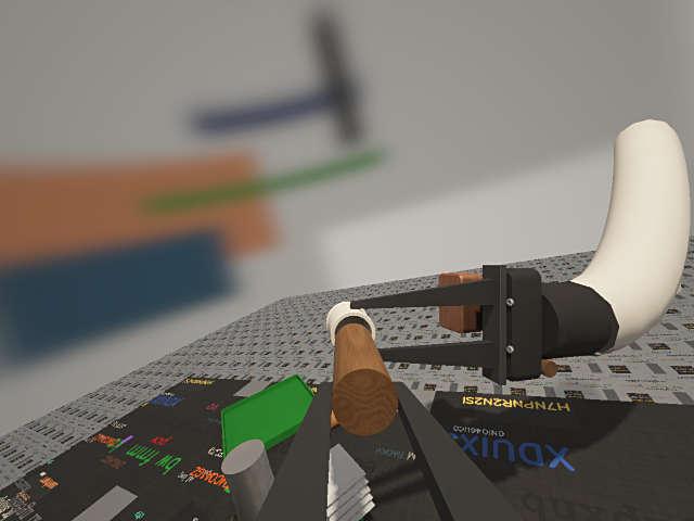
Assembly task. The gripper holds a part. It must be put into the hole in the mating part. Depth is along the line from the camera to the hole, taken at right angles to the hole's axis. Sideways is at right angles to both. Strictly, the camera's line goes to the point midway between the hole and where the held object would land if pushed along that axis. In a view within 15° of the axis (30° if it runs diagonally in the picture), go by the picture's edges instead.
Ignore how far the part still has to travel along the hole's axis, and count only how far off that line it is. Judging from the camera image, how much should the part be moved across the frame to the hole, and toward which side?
2 mm toward the right
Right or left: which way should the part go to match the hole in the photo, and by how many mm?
Right, 2 mm
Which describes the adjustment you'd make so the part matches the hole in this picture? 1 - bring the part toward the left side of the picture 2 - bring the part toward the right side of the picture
2
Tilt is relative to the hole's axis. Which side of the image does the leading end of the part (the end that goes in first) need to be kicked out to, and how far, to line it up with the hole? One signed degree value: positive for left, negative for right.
4°
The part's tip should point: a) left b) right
a
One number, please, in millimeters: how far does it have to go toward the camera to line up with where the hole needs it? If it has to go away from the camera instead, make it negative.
+2 mm
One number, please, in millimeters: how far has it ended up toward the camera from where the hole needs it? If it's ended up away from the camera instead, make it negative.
-2 mm
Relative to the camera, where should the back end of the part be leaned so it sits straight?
Away from the camera
